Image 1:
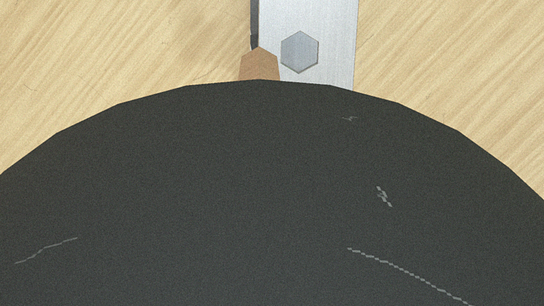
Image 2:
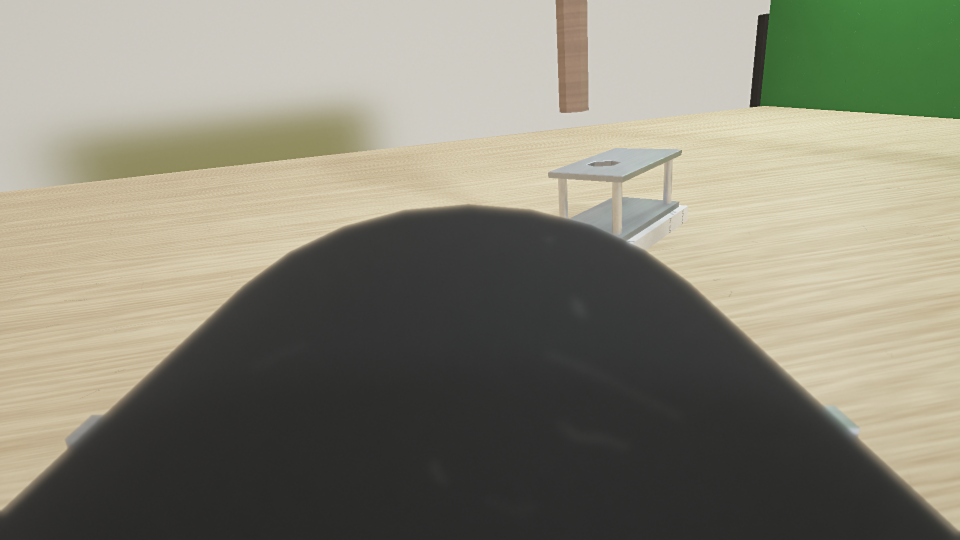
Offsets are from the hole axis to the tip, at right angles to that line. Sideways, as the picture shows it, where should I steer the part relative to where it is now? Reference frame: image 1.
Further right
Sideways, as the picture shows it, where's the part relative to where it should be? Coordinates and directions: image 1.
Too far left
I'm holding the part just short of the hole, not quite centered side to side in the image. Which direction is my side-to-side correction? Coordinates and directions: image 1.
Rightward.
